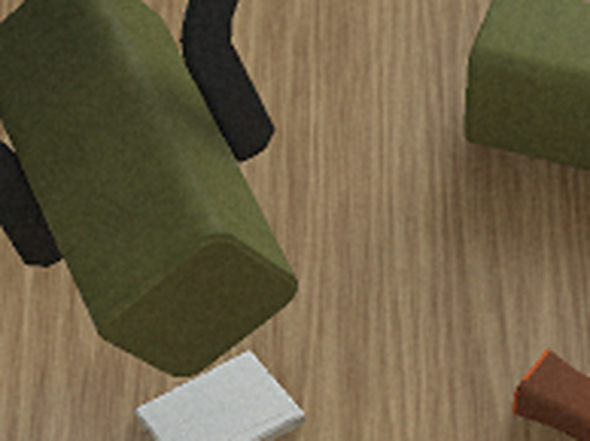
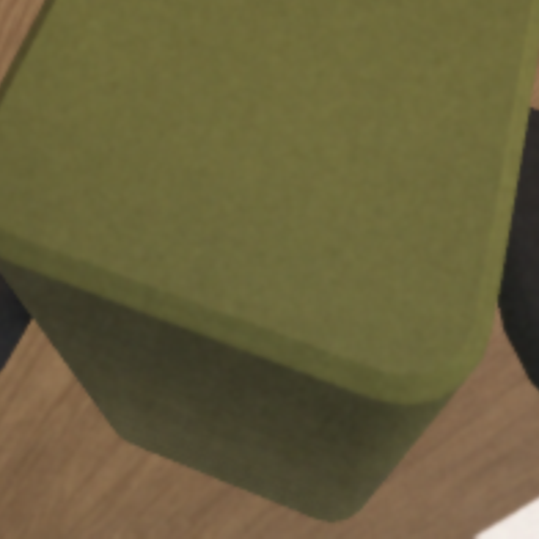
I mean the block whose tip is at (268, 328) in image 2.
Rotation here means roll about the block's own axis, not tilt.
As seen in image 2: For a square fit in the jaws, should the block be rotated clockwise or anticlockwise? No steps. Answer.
anticlockwise
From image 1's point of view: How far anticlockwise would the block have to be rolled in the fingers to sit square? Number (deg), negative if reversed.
-17
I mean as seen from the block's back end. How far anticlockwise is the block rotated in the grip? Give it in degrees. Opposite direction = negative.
-17
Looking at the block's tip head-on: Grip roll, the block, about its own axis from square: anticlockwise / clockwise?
anticlockwise
